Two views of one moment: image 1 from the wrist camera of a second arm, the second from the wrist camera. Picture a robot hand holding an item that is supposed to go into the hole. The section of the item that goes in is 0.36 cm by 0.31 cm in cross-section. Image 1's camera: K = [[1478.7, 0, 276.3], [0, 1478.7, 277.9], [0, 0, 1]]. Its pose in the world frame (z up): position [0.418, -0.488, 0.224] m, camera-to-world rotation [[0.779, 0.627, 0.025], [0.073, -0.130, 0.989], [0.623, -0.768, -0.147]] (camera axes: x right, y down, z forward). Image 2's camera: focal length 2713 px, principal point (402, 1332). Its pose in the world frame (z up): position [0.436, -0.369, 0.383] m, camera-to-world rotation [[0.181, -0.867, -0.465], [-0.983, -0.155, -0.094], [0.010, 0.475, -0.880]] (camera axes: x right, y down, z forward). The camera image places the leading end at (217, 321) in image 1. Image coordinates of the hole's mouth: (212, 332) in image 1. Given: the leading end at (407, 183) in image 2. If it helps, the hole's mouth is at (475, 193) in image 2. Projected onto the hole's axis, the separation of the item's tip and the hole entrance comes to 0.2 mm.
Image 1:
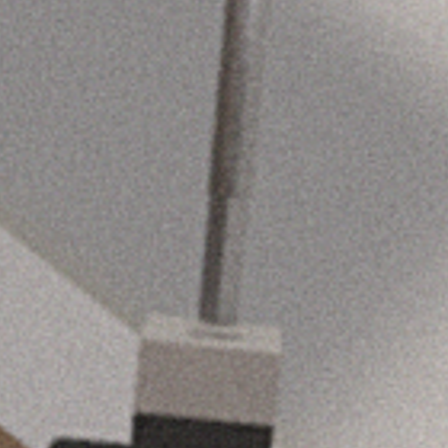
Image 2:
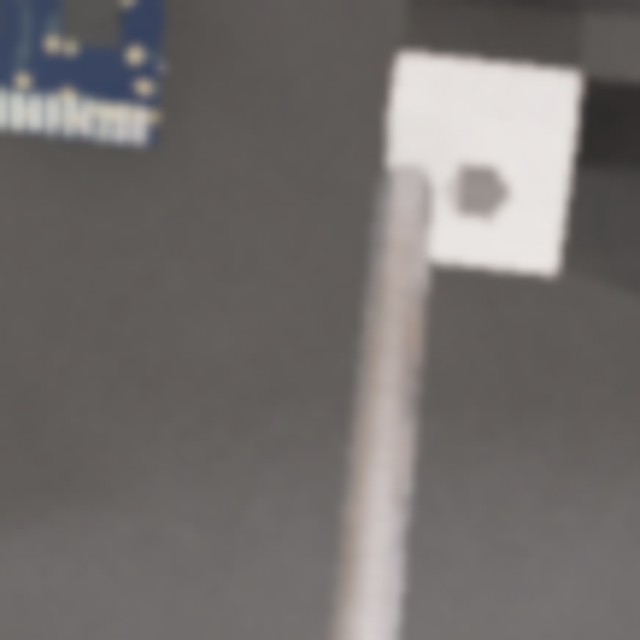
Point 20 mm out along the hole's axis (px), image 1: (240, 67)
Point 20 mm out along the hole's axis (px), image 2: (449, 419)
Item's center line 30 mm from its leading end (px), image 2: (373, 537)
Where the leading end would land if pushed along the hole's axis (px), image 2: (407, 181)
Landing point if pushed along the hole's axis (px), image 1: (217, 323)
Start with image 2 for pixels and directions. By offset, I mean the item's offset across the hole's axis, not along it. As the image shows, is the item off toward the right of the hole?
No
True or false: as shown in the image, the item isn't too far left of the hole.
False
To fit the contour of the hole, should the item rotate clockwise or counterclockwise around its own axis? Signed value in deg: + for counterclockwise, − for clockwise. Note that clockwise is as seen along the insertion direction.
+2
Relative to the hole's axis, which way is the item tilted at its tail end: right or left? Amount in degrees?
Right, 1°
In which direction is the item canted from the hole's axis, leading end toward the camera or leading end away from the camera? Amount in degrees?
0°
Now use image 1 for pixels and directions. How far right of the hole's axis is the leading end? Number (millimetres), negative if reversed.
+0.3
